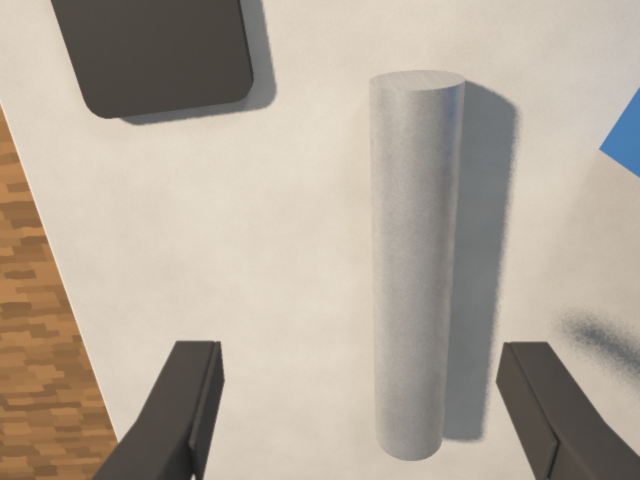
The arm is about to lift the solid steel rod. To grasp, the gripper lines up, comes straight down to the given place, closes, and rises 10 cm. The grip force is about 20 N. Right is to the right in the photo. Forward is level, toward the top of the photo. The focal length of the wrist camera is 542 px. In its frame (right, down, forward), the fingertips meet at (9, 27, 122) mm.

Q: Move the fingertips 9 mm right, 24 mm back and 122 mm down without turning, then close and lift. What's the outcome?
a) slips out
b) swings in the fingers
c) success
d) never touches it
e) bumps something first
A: e
